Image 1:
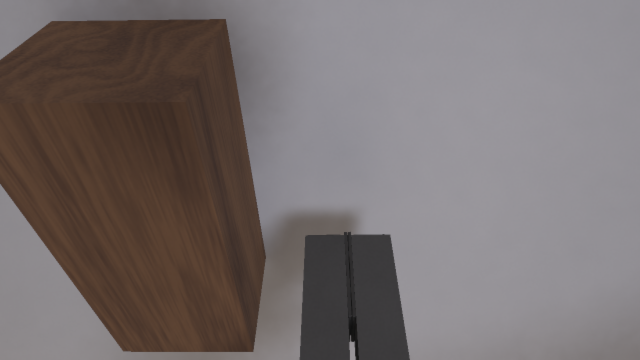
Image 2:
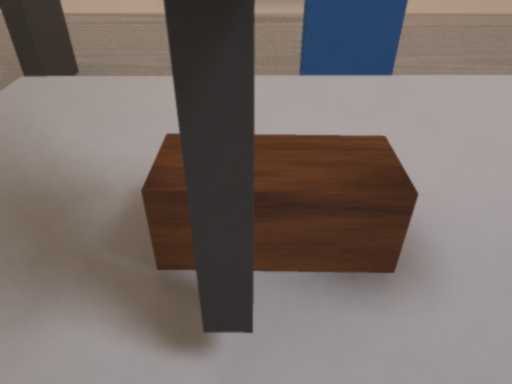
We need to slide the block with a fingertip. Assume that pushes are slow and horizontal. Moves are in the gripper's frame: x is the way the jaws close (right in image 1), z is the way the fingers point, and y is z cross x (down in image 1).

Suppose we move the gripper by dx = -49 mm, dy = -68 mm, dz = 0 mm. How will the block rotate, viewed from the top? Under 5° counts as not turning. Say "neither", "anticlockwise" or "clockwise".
anticlockwise

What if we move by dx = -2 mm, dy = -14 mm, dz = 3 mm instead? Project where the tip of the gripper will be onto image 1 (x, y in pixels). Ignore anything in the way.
[342, 212]
